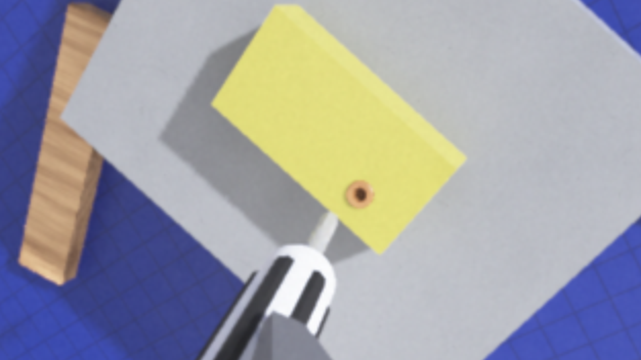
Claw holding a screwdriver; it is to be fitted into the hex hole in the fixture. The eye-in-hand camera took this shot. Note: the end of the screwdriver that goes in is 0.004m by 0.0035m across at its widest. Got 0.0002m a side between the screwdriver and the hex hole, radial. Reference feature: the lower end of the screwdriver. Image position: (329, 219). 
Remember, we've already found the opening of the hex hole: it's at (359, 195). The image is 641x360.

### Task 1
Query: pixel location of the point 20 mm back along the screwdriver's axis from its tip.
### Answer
(312, 251)
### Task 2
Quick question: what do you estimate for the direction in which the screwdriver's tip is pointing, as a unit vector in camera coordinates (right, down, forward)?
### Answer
[0.22, -0.51, 0.83]
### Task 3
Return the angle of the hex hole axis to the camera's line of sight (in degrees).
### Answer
19
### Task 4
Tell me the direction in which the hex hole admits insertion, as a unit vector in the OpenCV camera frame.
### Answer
[0.34, -0.41, 0.85]
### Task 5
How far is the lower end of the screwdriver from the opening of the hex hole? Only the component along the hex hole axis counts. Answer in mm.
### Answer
33.0 mm
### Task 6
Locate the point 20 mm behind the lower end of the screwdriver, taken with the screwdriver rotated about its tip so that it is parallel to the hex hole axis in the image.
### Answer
(301, 241)
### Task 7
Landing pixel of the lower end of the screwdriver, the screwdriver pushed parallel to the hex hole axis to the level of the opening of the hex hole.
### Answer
(366, 190)
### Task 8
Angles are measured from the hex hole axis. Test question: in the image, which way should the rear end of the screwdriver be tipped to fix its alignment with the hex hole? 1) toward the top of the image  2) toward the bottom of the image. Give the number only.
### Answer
1
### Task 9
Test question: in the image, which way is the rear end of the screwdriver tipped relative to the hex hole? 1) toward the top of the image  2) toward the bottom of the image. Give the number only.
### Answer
2
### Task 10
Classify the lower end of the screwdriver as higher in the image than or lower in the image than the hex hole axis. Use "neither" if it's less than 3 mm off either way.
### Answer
neither
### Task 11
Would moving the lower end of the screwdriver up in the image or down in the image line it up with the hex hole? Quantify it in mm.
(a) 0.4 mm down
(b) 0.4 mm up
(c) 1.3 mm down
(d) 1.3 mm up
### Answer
c
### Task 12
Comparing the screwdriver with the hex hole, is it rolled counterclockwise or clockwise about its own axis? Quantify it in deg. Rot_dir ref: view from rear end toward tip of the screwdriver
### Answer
Unclear from this view: probably between 15° clockwise and 18° counterclockwise. I'd look again from closer, or from another side.
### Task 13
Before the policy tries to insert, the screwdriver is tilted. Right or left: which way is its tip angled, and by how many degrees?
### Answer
Left, 7 degrees
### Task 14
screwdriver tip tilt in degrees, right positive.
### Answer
-7
